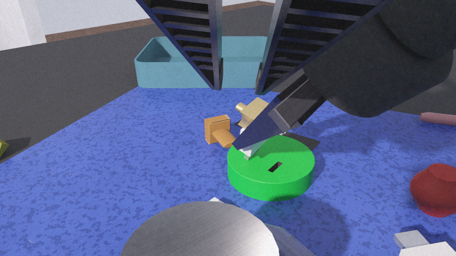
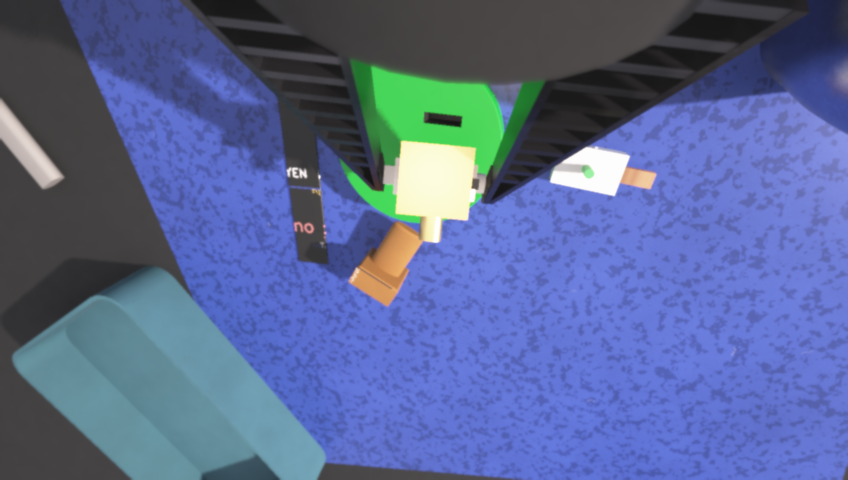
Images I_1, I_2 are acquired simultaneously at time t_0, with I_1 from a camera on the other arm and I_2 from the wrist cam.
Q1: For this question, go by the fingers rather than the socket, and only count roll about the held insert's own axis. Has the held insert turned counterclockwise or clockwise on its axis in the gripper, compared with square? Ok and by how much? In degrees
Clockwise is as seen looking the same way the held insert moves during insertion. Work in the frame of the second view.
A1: Counterclockwise, 1 deg

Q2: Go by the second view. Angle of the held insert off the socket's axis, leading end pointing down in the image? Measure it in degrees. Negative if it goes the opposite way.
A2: 14

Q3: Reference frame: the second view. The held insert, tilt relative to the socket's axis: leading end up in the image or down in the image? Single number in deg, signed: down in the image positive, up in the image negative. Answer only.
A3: 14

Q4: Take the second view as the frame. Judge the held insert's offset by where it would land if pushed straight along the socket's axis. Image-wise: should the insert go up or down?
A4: Up

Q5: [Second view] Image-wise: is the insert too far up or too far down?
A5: Too far down
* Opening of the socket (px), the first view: [275, 166]
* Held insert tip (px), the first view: [251, 154]
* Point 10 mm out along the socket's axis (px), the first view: [276, 156]
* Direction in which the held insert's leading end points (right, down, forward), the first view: [-0.10, 0.69, 0.72]
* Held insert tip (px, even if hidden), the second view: [435, 176]
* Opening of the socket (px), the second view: [442, 119]
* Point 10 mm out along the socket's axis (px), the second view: [438, 123]
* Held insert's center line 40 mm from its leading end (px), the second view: [435, 180]
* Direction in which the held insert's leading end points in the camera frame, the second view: [0.03, -0.18, 0.98]
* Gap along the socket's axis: 1.9 mm
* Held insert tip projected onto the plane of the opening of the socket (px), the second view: [436, 175]
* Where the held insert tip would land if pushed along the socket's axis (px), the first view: [251, 156]

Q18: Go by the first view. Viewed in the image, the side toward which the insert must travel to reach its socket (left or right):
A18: Right

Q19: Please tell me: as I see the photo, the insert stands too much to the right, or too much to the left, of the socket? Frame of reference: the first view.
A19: Too much to the left

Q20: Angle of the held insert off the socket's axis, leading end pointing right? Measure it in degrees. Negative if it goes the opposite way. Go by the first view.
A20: -8

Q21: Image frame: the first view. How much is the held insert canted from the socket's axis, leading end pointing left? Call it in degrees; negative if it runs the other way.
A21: 8
